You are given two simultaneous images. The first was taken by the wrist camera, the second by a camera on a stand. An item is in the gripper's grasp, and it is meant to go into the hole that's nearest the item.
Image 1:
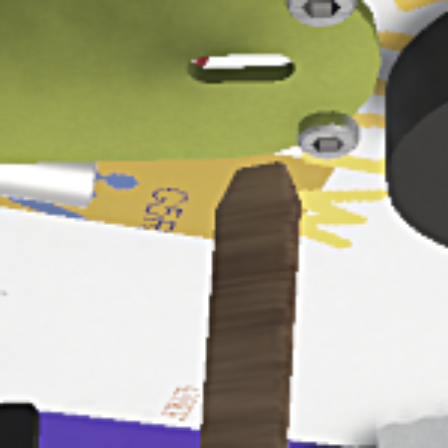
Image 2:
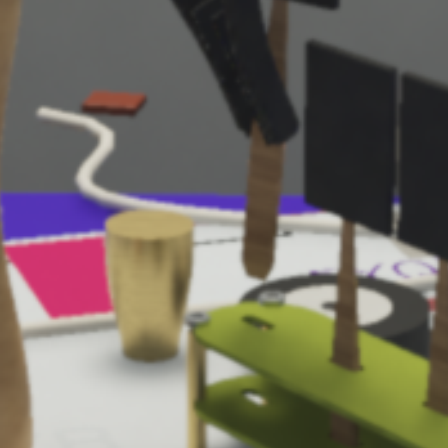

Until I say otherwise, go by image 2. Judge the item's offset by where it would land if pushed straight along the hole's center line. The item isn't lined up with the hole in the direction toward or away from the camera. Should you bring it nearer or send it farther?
Nearer
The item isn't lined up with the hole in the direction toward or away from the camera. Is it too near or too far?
Too far
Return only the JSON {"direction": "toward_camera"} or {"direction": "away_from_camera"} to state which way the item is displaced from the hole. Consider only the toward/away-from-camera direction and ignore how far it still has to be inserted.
{"direction": "away_from_camera"}
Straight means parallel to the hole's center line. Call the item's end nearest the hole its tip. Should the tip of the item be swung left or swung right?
It should be swung right.
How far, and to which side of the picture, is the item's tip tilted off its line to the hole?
4° to the left
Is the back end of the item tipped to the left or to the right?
right
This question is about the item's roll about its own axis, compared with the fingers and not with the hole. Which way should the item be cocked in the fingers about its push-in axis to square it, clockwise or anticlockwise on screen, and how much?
clockwise, 27°
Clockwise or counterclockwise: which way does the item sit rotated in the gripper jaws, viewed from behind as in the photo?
Counterclockwise
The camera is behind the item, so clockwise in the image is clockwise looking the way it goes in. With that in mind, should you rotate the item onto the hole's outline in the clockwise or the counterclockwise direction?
Rotate it in the clockwise direction.
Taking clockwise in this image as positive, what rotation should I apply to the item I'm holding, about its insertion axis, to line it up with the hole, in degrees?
+23°
